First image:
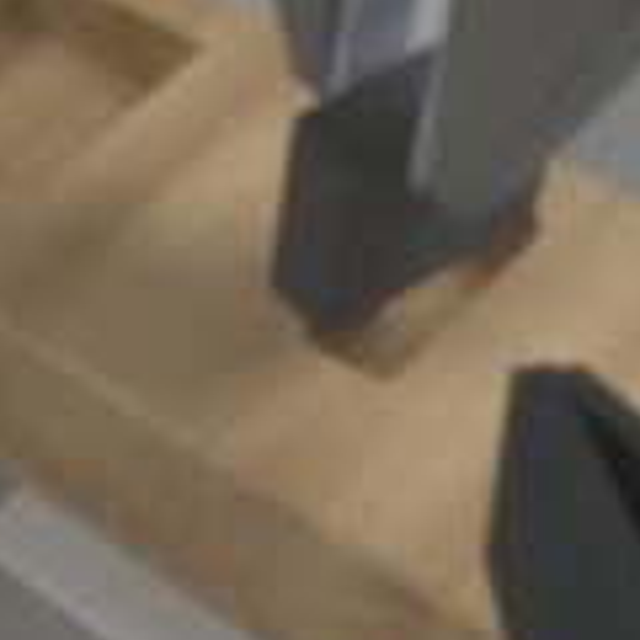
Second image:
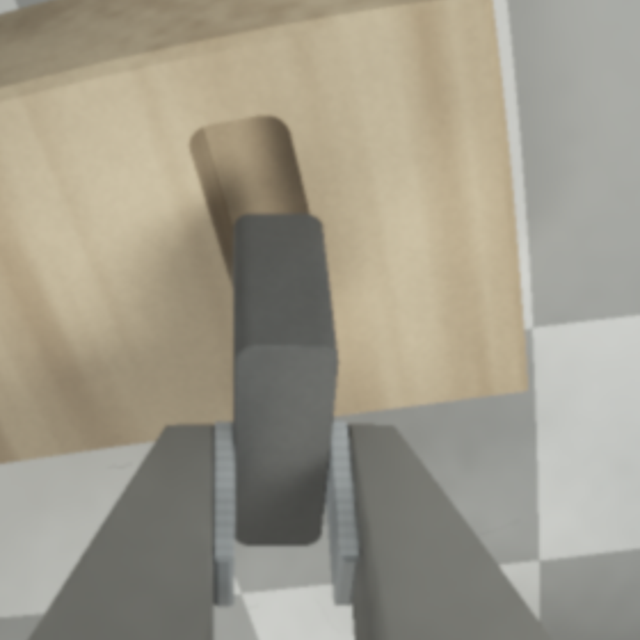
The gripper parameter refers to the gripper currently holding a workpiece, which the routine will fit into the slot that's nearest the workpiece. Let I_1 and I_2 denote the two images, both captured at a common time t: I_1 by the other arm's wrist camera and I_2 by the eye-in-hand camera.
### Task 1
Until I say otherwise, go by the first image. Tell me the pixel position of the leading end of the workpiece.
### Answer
[402, 248]

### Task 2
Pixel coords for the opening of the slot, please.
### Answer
[424, 277]

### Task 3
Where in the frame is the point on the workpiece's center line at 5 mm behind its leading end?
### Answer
[410, 211]

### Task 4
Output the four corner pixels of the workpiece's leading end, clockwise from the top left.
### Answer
[259, 281], [475, 162], [541, 217], [323, 341]

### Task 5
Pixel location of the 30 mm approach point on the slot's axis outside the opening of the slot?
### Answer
[464, 38]

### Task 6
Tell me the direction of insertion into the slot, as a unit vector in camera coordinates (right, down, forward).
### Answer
[0.07, 0.65, 0.75]

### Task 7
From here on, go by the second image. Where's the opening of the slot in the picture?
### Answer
[264, 230]

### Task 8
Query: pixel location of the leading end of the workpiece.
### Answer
[275, 317]

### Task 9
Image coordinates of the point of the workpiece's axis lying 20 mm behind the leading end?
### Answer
[281, 453]

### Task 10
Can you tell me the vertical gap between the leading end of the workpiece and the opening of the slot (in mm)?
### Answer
8.4 mm

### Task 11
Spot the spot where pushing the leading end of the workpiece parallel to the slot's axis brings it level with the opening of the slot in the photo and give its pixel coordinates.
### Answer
[275, 269]

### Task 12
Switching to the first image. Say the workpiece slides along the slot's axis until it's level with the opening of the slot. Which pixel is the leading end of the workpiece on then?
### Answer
[392, 310]

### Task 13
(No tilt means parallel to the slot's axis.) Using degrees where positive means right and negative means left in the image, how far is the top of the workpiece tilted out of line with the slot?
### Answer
2°

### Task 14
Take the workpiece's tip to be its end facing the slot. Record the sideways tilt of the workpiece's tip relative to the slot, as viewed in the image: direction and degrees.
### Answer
Left, 2°

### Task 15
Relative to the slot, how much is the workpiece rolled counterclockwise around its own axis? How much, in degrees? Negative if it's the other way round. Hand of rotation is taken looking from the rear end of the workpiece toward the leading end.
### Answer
-14

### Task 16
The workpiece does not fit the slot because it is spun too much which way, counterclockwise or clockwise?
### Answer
clockwise

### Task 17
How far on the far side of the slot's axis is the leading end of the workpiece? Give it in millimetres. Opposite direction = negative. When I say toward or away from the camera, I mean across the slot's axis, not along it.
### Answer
-4.9
